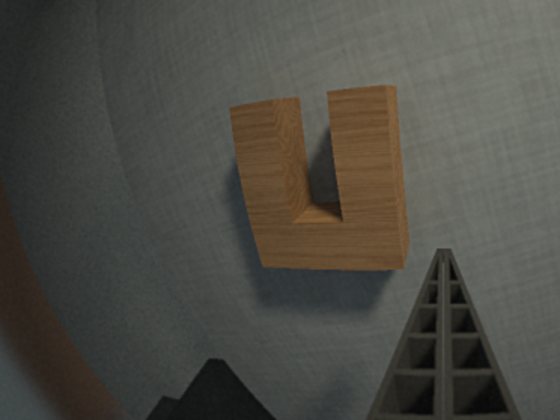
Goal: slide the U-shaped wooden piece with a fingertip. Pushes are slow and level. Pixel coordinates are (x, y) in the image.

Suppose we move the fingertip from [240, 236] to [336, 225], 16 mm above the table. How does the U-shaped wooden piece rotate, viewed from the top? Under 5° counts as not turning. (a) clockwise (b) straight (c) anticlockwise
c
